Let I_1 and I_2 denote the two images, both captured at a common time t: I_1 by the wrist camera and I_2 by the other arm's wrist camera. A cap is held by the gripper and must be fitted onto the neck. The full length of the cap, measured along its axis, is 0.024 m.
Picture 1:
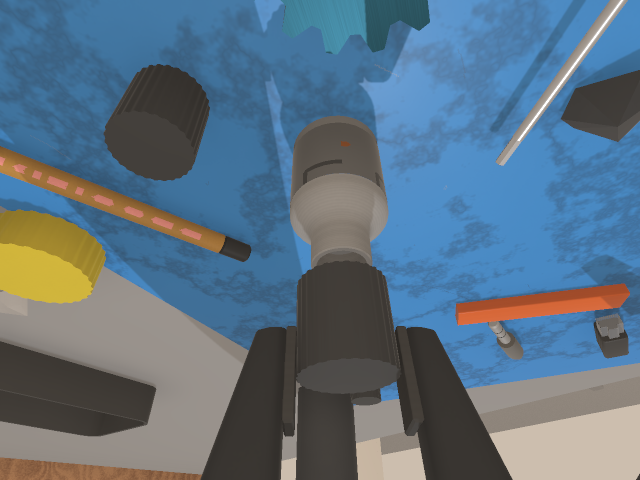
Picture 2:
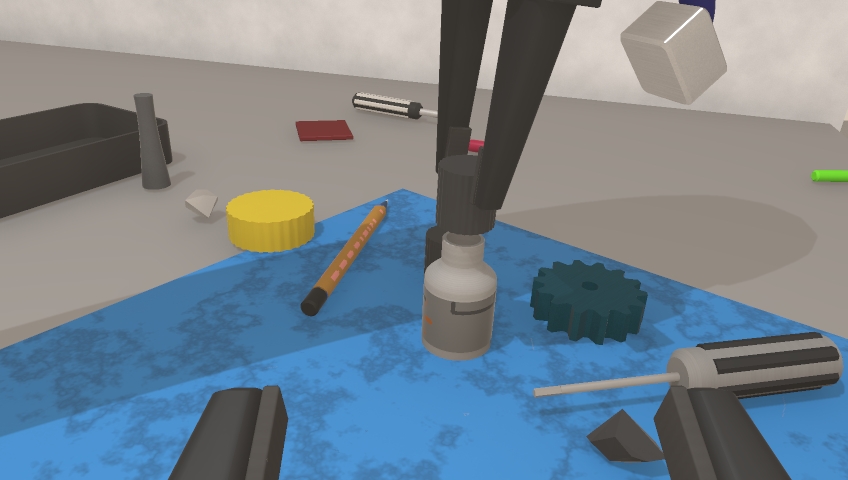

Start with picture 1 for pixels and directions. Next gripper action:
It's lined up and straight, so guide it straight on.
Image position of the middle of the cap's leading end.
(341, 286)
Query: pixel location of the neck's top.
(341, 265)
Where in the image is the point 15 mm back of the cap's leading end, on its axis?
(345, 340)
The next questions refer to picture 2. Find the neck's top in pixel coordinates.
(463, 237)
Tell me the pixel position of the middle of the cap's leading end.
(465, 222)
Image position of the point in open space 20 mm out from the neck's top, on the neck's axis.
(467, 191)
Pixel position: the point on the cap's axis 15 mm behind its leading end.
(468, 187)
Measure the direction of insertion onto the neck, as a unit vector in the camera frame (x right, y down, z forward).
[-0.04, 0.90, 0.44]
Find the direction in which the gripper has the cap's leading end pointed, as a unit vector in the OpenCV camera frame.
[-0.05, 0.89, 0.45]
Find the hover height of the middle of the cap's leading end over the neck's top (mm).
6.7 mm
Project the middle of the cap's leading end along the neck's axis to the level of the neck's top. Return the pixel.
(463, 237)
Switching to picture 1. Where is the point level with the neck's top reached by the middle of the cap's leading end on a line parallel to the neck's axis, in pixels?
(340, 265)
